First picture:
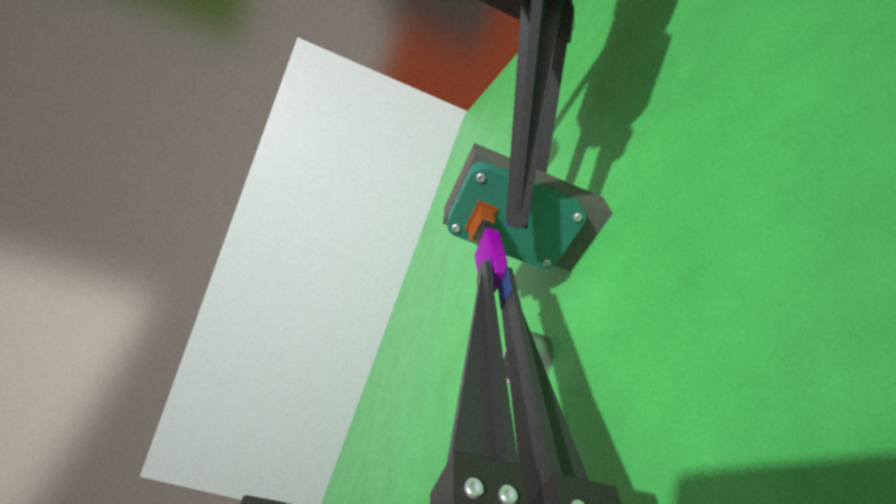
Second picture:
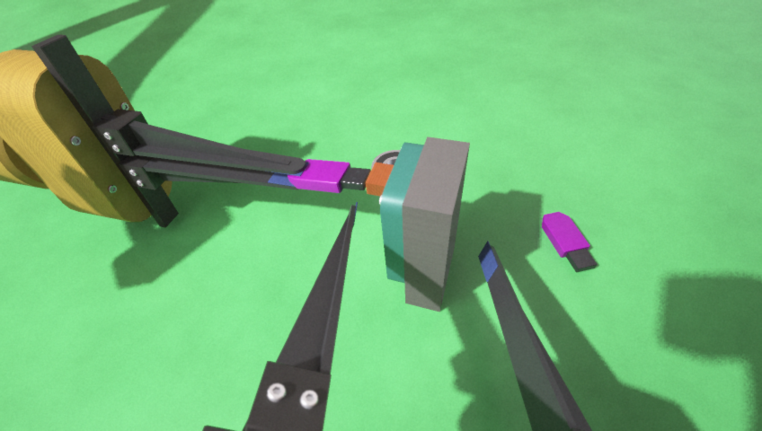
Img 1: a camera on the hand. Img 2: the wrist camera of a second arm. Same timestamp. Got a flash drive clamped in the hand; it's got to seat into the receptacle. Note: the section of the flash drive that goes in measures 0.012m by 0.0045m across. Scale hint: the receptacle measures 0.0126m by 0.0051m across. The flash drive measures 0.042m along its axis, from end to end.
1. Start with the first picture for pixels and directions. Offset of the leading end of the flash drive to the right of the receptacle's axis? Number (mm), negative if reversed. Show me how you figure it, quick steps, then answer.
Tip at [483, 229], receptacle at [481, 231]
Gap along the axis ≈ 1.1 mm
Pushed straight in, it lands at [483, 228]
Its miss has a component of 1.5 px to the right
Scale that way ≈ 1.93 px/mm
Offset = 1.5 / 1.93 = 0.8 mm
Final answer: 0.8
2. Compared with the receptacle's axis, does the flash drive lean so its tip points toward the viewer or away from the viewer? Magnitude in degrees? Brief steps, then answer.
If it were straight, the flash drive would be seen about 31° from end-on
It's seen about 34° from end-on
Its rear end leans 34 - 31 = 3° away from the viewer, so its tip points toward the viewer
Final answer: toward, 3 degrees
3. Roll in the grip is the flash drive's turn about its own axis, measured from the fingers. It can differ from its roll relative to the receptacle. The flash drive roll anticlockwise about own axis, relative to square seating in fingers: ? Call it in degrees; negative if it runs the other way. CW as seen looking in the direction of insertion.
0
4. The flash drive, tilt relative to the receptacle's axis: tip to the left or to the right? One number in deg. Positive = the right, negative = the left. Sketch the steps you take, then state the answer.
Tip at [483, 229]
30 mm back along its center line: [491, 265]
If it were straight, that would be at [485, 263]
The difference has a component of 6.1 px to the right
At about 2.19 px/mm, that's 6.1 / 2.19 = 2.8 mm
Its rear end leans asin(2.8 / 30) = 5° that way, so its tip points to the left
Final answer: -5
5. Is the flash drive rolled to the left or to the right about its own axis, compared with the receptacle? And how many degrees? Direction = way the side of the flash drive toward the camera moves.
left, 4 degrees
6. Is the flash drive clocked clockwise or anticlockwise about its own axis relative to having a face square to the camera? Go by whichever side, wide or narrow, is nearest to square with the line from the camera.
clockwise
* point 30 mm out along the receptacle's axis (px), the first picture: [483, 264]
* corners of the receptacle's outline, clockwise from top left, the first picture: [482, 220], [491, 223], [481, 242], [472, 239]
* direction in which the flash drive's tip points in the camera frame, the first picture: [-0.06, -0.58, 0.81]
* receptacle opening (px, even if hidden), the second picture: [370, 177]
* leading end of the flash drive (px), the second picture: [367, 179]
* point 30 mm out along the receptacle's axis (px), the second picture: [315, 168]
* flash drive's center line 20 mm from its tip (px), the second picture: [331, 176]
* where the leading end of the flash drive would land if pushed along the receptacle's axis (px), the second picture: [369, 180]
